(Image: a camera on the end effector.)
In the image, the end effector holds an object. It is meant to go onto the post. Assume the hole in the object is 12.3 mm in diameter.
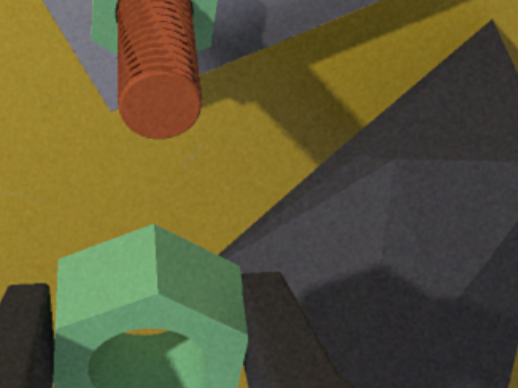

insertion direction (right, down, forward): [-0.02, -0.69, 0.72]
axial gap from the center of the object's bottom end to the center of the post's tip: 40.1 mm
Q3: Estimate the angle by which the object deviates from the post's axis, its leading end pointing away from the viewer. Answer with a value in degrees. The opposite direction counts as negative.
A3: 0
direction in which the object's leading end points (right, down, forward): [-0.02, -0.69, 0.72]
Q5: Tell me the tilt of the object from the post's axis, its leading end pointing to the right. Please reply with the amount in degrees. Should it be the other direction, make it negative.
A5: 0
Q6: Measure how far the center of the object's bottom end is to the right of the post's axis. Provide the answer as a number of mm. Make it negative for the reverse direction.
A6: -3.1
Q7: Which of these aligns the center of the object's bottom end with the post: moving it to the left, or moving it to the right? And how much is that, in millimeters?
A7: right, 3.1 mm
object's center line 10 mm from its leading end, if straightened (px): (147, 367)
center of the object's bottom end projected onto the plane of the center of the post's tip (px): (136, 87)
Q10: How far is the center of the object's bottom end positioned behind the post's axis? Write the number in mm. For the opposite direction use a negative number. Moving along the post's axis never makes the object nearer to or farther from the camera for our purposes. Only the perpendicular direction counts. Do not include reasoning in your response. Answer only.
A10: -3.6
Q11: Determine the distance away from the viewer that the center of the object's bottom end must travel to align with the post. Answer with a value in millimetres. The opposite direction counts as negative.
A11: 3.6
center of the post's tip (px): (160, 107)
